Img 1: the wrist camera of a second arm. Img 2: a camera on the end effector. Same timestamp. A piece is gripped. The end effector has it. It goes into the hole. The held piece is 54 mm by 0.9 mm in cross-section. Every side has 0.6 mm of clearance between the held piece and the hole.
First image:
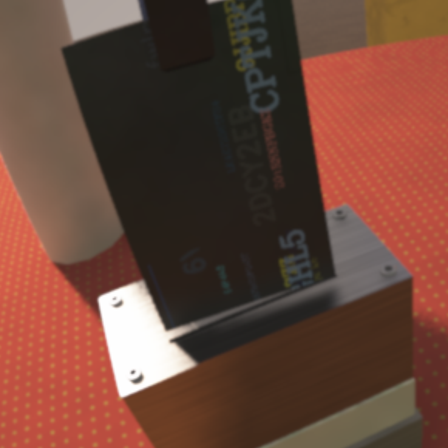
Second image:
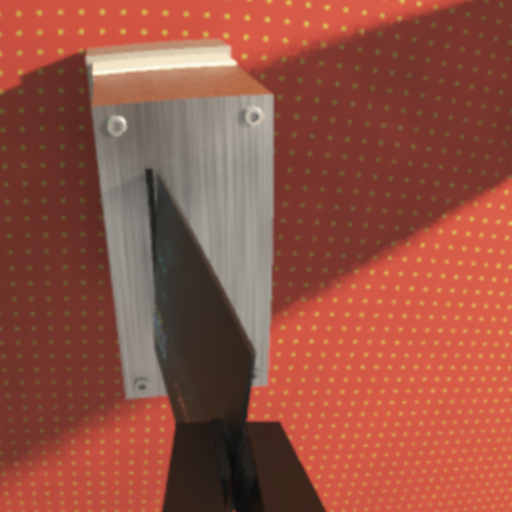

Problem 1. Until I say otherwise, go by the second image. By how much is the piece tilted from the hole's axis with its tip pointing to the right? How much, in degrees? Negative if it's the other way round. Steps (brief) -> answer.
Tip at (156, 264)
50 mm back along its center line: (193, 366)
If it were straight, that would be at (174, 368)
The difference has a component of 19.0 px to the right
At about 4.73 px/mm, that's 19.0 / 4.73 = 4.0 mm
Its tail end leans asin(4.0 / 50) = 5° that way, so its tip points to the left
Final answer: -5
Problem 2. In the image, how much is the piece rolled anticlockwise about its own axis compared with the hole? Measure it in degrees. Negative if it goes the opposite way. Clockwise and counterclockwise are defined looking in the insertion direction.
-5
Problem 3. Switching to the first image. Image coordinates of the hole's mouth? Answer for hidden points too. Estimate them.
(253, 307)
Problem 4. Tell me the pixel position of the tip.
(250, 302)
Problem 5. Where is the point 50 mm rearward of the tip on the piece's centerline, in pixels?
(208, 150)
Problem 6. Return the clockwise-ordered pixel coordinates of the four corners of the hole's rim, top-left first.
(169, 339), (334, 273), (336, 277), (170, 344)
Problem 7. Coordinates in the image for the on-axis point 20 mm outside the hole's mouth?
(240, 256)
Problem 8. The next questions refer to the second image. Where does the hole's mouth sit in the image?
(156, 261)
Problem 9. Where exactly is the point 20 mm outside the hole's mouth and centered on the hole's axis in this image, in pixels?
(162, 296)
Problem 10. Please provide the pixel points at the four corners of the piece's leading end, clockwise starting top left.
(156, 176), (160, 176), (156, 341), (153, 342)
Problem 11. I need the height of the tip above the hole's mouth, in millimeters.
2.3 mm
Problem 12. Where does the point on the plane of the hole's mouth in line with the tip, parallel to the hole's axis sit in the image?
(156, 260)
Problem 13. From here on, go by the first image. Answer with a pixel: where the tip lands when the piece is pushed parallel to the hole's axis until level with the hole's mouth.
(252, 308)
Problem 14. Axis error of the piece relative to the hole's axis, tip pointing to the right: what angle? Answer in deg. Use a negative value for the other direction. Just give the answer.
1
